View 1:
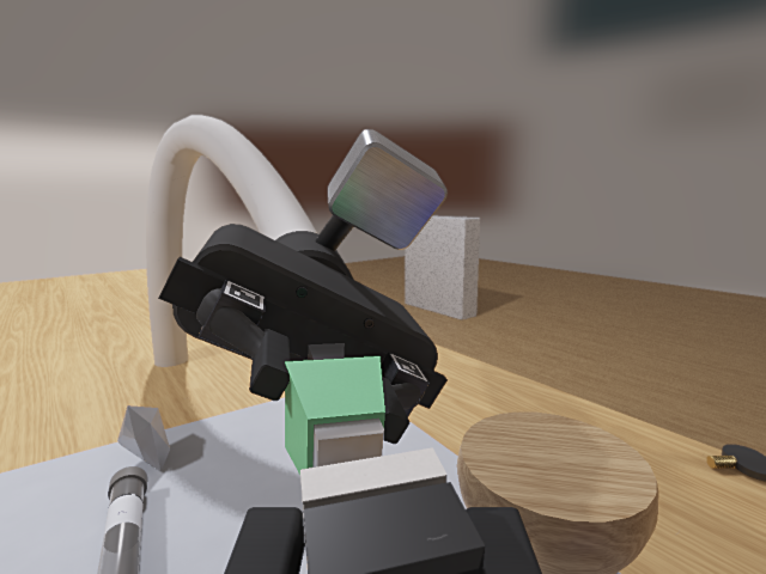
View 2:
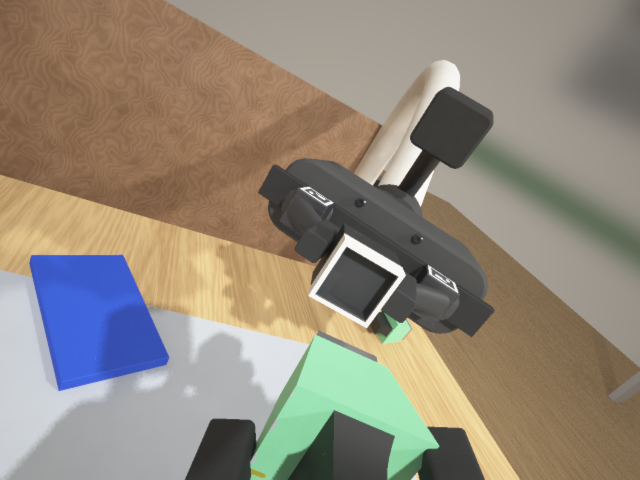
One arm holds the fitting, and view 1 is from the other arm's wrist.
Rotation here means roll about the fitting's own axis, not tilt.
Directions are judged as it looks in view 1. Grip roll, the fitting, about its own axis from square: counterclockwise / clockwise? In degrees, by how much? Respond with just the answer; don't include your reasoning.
Counterclockwise, 27°
